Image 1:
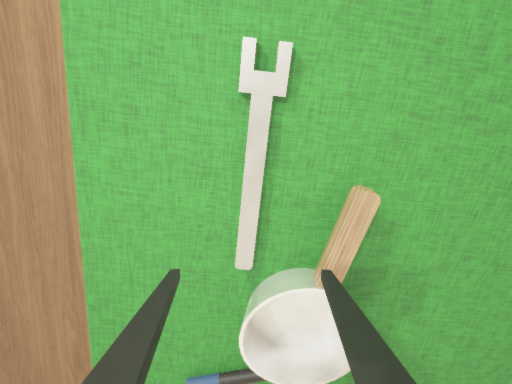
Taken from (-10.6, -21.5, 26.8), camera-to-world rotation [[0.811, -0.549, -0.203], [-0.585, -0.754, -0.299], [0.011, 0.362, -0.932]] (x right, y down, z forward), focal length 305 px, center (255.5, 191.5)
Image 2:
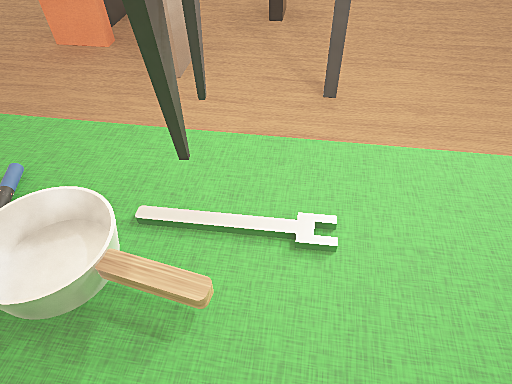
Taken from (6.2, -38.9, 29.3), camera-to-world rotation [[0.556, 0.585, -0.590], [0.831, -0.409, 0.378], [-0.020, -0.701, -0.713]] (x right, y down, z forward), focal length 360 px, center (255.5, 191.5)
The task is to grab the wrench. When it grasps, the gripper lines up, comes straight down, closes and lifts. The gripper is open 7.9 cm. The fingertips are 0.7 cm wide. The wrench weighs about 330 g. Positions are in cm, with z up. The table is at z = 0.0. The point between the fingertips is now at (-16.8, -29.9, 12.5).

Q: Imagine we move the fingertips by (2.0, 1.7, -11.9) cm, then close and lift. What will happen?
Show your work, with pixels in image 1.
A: Open fingertips: (214, 168) and (302, 168)
Their height above the table: 0.6 cm
Way in: clear.
The fingers overlap it by 0.4 cm from their tips.
Width at the pads: 1.7 cm
Once gripped, the pads press on it head-on.
Weight: about 330 g
Center of mass: (255, 158), 0.9 cm horizontally from the middle of where it's gripped
The pads can hold that.
Answer: It's held firmly, and lifts cleanly.

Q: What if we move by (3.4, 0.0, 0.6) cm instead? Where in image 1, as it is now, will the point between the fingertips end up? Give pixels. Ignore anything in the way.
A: (303, 247)

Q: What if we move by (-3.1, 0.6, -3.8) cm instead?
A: (210, 256)

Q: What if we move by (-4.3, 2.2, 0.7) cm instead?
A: (162, 293)

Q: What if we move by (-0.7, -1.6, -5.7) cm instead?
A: (256, 245)
